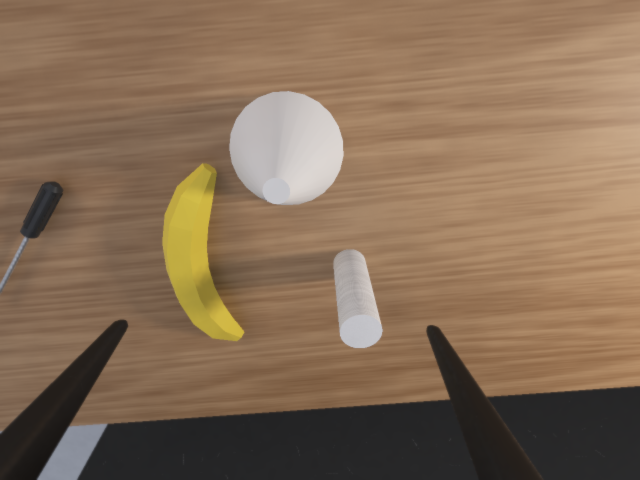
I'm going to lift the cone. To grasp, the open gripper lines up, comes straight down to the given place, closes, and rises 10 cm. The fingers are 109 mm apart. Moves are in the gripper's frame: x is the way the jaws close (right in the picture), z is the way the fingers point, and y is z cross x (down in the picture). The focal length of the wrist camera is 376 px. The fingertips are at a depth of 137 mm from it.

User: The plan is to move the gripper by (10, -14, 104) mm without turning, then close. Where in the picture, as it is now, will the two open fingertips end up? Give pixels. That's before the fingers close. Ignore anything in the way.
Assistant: (218, 192) and (400, 197)

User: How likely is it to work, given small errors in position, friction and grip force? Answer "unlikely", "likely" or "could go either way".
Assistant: unlikely
